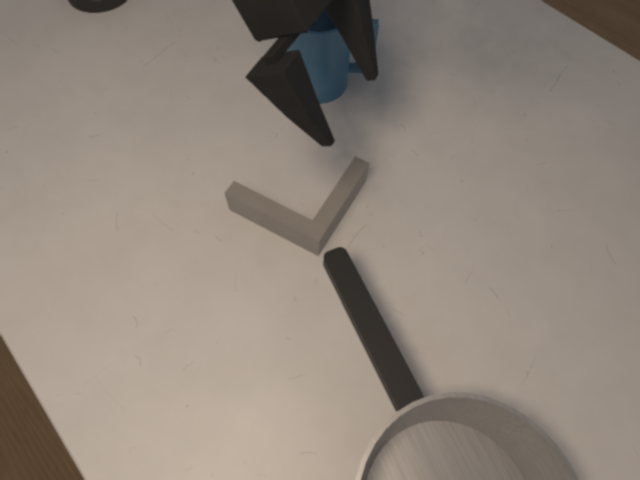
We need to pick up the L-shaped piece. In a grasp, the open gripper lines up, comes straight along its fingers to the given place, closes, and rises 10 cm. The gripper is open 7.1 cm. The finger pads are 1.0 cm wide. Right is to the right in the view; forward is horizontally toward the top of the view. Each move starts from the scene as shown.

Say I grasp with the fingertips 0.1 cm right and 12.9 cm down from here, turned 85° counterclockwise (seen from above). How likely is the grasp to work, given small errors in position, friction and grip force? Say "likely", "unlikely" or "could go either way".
likely

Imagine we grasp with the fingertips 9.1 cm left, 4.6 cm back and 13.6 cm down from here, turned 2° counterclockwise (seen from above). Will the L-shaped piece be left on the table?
Yes

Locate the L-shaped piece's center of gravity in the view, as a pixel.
(305, 209)

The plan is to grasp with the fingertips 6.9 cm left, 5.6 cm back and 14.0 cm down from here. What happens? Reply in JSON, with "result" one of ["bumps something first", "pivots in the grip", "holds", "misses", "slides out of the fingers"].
{"result": "bumps something first"}

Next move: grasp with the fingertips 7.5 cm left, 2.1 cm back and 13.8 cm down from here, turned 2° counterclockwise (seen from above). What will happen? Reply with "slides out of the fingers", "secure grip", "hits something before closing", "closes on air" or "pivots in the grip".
secure grip

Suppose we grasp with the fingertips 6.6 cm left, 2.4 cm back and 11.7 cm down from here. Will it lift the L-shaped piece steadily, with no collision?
Yes

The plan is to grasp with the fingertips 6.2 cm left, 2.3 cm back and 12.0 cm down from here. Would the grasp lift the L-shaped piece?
Yes

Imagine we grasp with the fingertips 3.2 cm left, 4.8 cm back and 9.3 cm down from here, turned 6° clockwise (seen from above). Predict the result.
The fingers miss it, and close on air.

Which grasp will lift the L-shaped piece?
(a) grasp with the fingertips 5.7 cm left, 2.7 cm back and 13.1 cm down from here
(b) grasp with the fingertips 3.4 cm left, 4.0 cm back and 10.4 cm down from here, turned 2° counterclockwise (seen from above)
(a)

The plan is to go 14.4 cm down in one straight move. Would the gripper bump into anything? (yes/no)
yes

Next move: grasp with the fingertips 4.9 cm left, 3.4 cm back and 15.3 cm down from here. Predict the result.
A finger hits the table on the way in.

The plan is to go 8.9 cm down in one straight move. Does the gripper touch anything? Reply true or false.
false

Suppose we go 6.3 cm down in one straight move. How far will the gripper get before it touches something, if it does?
All the way
